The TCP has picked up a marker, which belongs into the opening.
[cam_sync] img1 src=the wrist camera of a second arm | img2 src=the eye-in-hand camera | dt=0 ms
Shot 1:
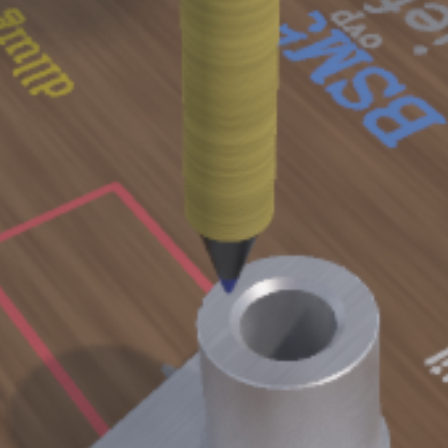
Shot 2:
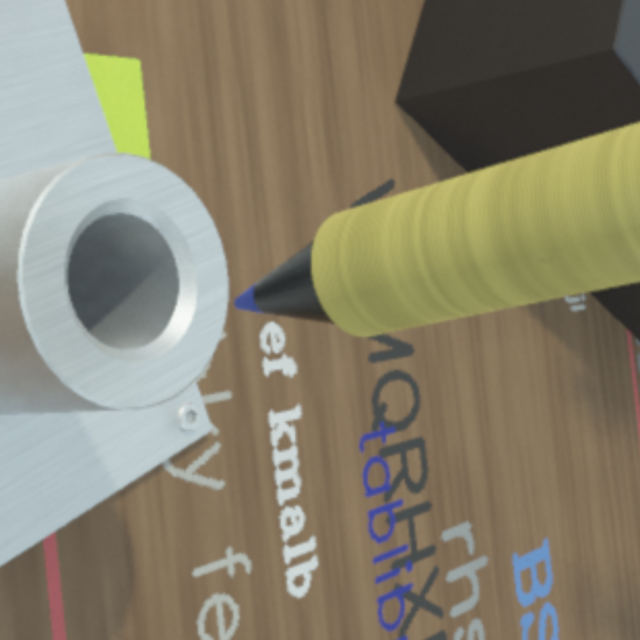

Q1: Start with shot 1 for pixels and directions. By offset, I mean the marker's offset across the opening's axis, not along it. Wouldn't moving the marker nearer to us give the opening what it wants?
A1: No
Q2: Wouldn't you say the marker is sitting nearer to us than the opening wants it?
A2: Yes
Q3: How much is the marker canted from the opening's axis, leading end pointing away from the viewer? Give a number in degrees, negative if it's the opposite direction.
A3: 4
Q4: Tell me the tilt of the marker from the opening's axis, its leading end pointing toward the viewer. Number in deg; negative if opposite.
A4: -4
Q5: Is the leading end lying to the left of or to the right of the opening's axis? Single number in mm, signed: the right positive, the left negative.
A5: -10.8
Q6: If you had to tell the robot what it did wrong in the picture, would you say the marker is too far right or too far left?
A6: I'd say it's too far left.
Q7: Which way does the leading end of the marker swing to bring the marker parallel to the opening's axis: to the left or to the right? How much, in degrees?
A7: 3° right
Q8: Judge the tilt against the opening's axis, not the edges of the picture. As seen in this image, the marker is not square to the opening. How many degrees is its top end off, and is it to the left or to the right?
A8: 3 degrees, to the right
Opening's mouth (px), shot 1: (287, 318)
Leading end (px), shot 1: (228, 290)
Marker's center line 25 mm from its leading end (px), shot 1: (229, 197)
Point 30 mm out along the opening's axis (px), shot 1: (281, 201)
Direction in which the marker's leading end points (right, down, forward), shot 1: [-0.04, 0.76, 0.64]
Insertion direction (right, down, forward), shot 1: [0.03, 0.81, 0.59]
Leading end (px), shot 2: (238, 303)
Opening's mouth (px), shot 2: (134, 279)
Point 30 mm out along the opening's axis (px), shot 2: (294, 256)
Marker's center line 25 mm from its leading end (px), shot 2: (373, 269)
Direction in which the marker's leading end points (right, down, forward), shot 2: [-0.77, 0.20, 0.61]
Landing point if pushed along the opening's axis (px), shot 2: (192, 308)
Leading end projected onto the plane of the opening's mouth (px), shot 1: (231, 325)
